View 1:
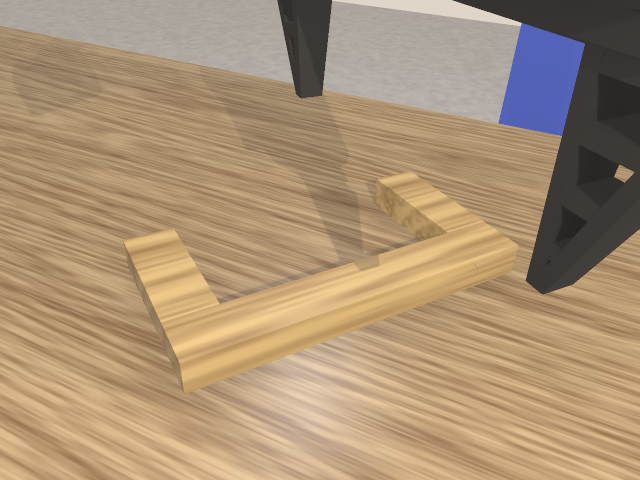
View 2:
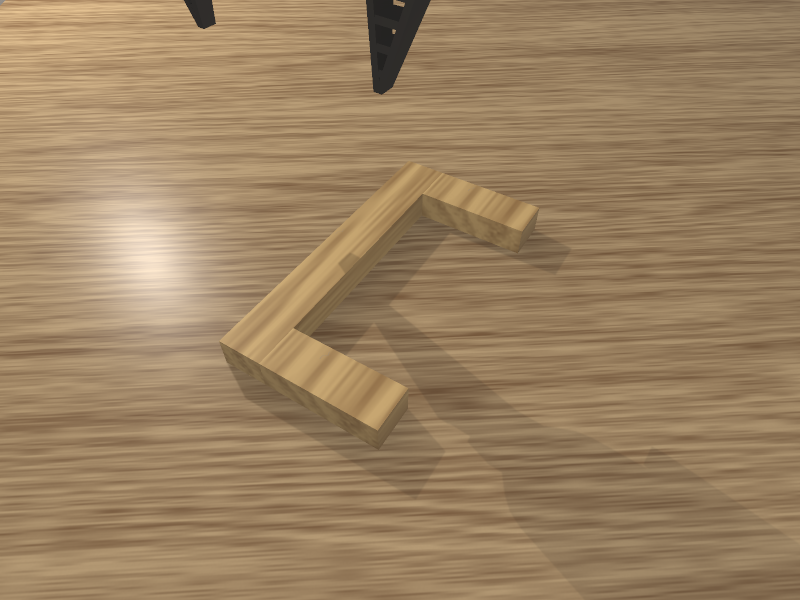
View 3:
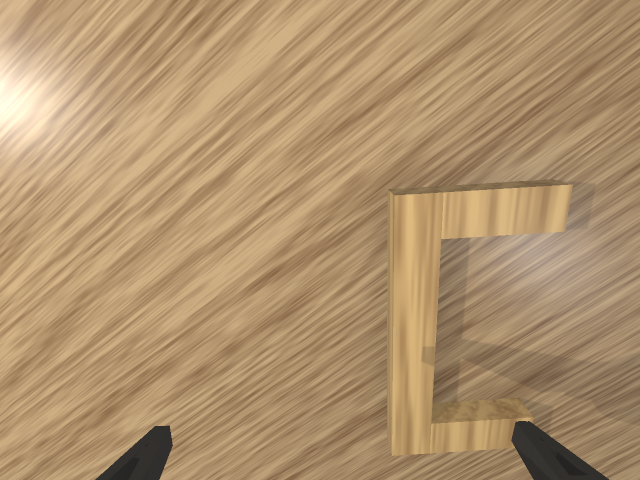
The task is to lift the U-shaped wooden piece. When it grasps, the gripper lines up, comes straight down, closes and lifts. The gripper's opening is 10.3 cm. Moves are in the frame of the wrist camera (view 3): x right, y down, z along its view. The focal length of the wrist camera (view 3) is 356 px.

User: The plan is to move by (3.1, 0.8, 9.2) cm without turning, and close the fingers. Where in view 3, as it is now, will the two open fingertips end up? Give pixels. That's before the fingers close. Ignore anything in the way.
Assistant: (296, 359) and (480, 357)

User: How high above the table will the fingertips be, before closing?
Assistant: 0.9 cm

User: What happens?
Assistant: It's held firmly, and lifts cleanly.
